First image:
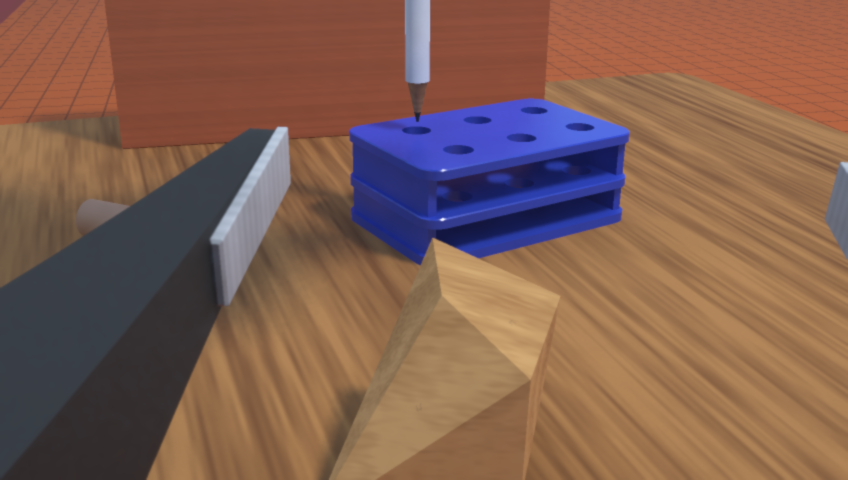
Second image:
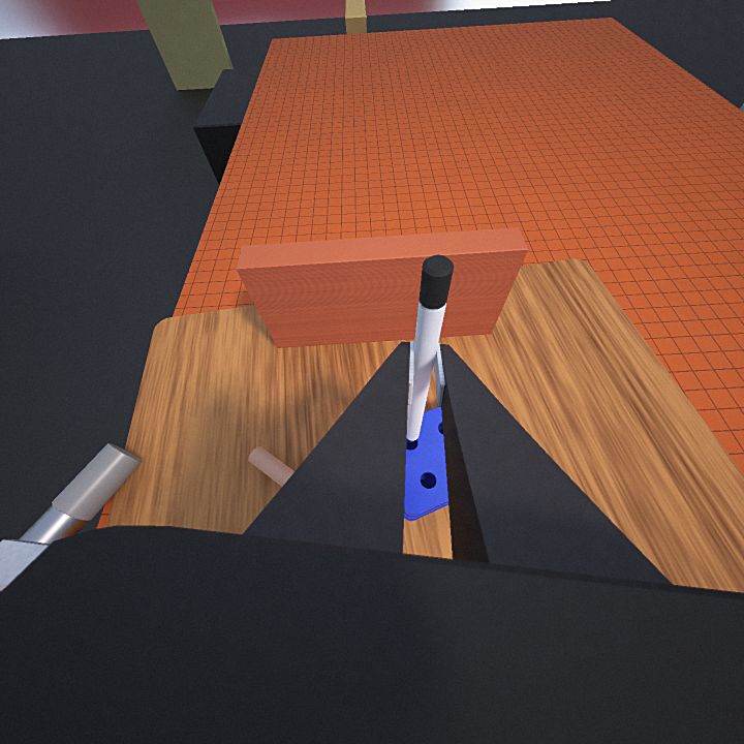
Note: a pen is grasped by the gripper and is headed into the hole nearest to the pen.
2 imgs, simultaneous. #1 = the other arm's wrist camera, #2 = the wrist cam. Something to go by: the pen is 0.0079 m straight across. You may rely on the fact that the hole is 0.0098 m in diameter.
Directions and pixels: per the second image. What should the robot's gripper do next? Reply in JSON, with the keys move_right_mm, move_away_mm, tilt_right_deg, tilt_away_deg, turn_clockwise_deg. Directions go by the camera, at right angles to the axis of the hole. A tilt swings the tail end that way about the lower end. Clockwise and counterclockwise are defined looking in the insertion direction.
{"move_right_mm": -0.3, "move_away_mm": 0.5, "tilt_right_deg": 0, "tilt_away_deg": 0, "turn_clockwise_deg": 0}
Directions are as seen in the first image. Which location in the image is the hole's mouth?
(416, 130)
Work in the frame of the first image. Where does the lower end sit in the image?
(417, 121)
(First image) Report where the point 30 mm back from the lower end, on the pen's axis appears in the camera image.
(417, 31)
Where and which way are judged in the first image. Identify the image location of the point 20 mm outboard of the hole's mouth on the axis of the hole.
(416, 71)
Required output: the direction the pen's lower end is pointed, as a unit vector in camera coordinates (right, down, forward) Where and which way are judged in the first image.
[0.00, 0.92, 0.39]
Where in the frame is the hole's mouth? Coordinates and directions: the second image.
(410, 442)
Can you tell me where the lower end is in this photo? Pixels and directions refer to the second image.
(411, 441)
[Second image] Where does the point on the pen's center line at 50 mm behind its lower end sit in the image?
(416, 409)
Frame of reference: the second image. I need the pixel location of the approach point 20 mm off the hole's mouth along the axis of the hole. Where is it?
(412, 431)
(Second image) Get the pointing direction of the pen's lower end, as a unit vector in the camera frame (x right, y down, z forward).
[0.04, 0.50, 0.86]
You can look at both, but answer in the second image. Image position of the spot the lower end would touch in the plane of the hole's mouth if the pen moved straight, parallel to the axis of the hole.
(410, 443)
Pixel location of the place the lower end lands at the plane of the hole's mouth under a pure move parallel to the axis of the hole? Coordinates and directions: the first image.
(417, 130)
